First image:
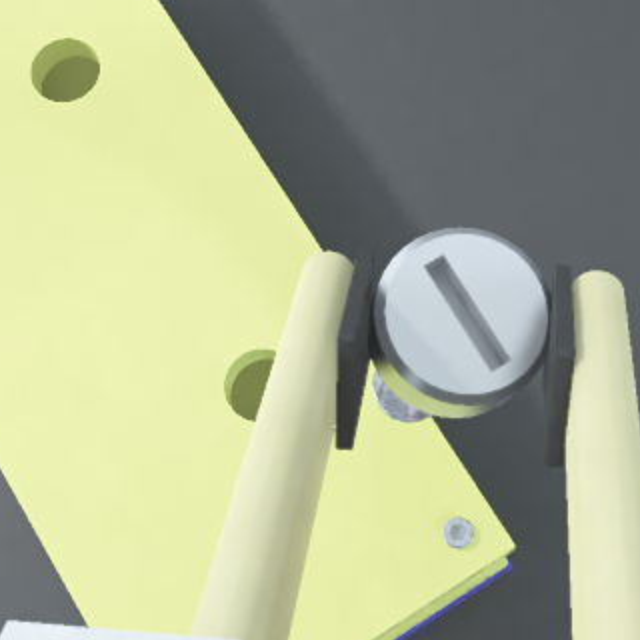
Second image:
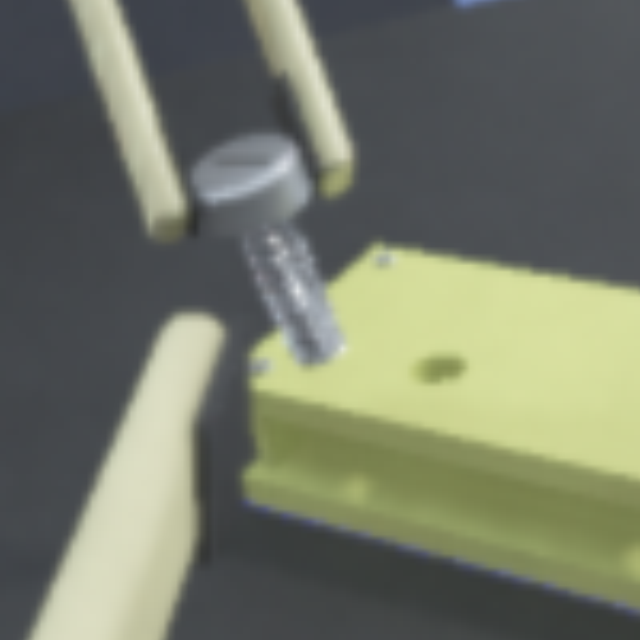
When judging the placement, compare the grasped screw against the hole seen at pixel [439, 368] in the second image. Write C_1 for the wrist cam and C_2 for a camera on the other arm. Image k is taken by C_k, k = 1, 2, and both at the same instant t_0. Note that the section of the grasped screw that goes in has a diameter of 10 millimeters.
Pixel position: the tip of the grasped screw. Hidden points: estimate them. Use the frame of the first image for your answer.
[408, 386]
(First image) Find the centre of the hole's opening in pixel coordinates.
[261, 385]
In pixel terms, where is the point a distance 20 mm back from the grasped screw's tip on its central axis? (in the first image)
[435, 352]
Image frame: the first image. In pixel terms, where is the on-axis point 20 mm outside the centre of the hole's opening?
[241, 349]
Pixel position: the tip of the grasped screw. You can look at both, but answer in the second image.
[319, 351]
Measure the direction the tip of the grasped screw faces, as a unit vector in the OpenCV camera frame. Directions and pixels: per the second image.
[0.31, 0.78, 0.55]
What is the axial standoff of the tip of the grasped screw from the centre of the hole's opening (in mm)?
10.4
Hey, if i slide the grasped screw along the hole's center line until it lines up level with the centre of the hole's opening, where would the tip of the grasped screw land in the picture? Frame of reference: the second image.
[329, 401]
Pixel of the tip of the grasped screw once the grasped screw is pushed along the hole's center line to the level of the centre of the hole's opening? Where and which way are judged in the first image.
[410, 402]
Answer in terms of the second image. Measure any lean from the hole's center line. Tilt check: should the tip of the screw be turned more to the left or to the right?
left
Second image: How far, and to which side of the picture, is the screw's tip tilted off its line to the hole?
10° to the right
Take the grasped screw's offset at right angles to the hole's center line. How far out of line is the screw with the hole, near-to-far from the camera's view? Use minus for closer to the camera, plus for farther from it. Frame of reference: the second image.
-4.3 mm
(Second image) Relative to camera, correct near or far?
Far
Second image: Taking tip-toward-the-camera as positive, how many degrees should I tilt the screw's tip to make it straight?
2 degrees
